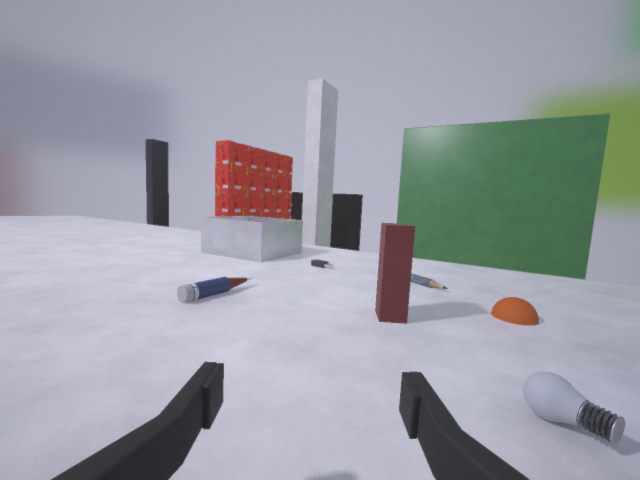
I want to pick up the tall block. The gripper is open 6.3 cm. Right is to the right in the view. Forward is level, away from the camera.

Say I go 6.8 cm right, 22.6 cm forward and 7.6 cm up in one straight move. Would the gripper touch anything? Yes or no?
No
